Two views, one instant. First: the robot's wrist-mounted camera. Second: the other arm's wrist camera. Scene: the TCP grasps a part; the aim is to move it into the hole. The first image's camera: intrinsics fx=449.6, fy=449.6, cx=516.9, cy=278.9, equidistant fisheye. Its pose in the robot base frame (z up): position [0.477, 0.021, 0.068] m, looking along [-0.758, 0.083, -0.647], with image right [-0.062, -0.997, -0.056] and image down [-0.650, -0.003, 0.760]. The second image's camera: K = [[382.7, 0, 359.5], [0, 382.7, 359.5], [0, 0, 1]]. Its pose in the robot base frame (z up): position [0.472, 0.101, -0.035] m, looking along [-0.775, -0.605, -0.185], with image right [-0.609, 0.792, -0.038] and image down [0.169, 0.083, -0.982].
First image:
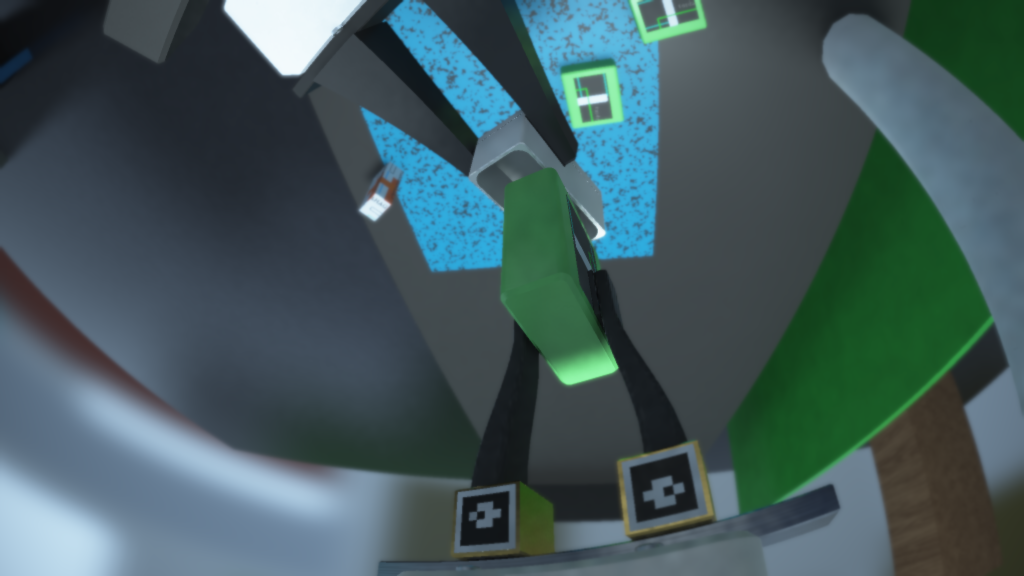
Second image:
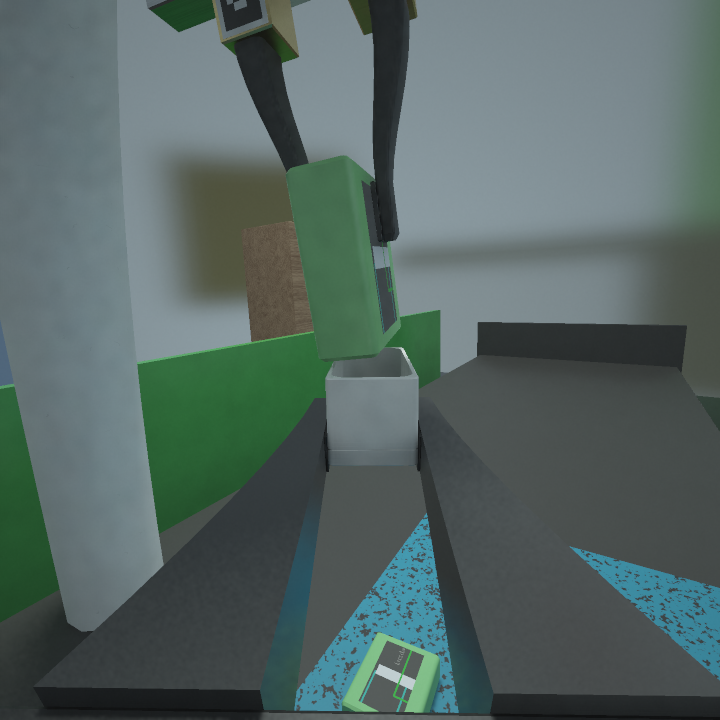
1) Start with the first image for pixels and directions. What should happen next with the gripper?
Swing the part's back end 4 degrees left and 7 degrees away from the camera, pivoting on its leading end. Twist it 13 degrees counterclockwise, as seen from its back end. Shift the part 5.4 mm left and 3.6 mm toward the camera. Then slide it straight in.
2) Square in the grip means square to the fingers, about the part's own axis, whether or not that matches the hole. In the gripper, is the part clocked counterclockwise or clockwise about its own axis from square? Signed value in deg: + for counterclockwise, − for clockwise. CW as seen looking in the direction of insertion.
0
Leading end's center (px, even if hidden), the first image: [554, 223]
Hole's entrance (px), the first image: [540, 206]
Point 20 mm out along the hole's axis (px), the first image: [537, 246]
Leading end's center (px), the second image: [365, 343]
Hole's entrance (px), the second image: [371, 359]
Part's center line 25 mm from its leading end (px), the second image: [354, 270]
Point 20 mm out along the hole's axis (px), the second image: [370, 299]
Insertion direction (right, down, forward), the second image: [0.02, 0.98, 0.19]
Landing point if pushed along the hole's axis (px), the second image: [365, 356]
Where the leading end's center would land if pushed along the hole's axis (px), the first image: [554, 214]
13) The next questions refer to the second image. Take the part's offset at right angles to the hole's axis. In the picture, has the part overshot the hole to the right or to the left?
It has overshot to the left.
